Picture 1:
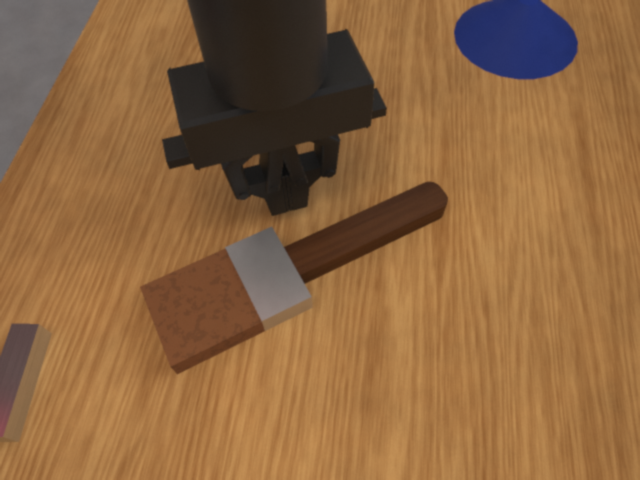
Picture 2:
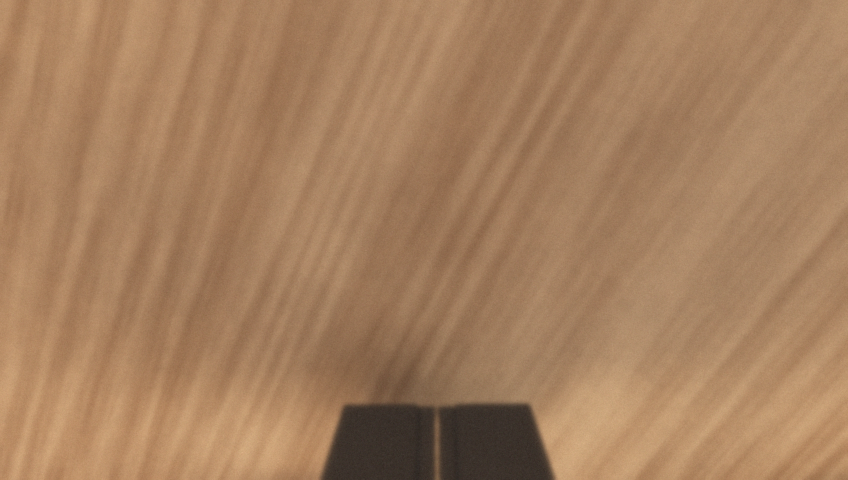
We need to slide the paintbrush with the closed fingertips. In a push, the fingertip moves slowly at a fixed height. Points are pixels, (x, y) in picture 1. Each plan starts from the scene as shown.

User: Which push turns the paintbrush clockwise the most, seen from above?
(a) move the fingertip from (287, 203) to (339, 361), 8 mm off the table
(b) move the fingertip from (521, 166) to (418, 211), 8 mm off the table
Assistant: (a)

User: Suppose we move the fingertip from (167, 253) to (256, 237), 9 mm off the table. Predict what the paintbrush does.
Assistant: It slides along with almost no turn.

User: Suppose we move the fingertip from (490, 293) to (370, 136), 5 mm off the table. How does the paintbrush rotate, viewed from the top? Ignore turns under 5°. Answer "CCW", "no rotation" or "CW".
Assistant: CCW

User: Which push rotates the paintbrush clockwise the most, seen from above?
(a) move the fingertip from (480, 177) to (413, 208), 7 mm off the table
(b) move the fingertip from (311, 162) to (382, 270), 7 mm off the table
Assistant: (b)

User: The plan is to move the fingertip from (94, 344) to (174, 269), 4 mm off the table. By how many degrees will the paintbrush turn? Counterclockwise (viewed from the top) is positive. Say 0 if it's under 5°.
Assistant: -15

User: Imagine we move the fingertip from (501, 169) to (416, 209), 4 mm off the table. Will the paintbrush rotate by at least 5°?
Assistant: No

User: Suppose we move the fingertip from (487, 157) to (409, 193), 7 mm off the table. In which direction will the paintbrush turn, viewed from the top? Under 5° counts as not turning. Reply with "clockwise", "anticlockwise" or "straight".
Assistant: straight

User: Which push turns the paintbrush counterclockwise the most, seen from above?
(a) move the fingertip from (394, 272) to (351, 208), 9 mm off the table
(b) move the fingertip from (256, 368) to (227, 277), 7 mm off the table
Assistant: (a)
